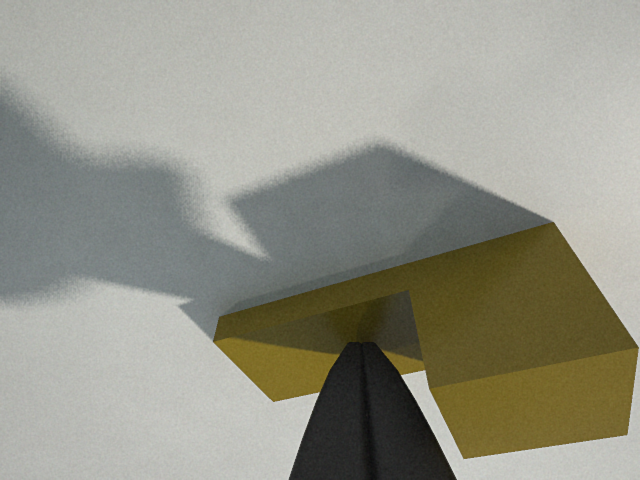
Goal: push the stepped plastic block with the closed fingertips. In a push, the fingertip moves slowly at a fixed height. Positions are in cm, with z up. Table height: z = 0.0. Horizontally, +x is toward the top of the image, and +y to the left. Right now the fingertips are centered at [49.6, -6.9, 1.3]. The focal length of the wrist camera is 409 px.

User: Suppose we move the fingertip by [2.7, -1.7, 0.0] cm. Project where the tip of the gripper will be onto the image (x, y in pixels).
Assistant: [431, 295]

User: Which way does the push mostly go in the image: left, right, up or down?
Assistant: right

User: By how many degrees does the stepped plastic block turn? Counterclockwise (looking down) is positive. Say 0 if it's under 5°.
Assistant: -20
